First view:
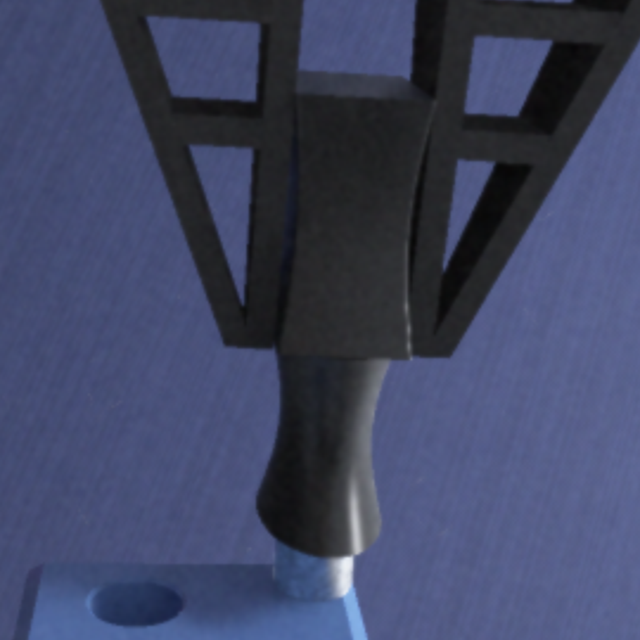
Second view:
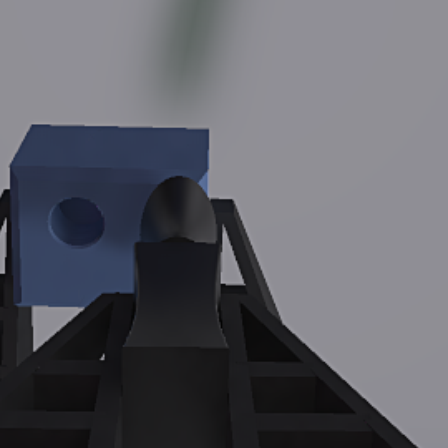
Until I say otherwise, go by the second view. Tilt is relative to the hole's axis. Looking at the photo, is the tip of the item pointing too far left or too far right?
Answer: It's pointing too far left.

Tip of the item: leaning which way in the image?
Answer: Left

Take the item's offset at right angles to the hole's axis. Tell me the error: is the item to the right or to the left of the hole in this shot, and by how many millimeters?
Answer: To the right, 13.1 millimeters

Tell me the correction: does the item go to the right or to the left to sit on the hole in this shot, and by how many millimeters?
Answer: To the left, 13.1 millimeters

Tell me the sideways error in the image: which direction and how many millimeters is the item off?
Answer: Right, 13.1 mm

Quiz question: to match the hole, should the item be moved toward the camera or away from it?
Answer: Away from it

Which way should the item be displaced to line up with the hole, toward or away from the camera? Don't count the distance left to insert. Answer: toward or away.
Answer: away
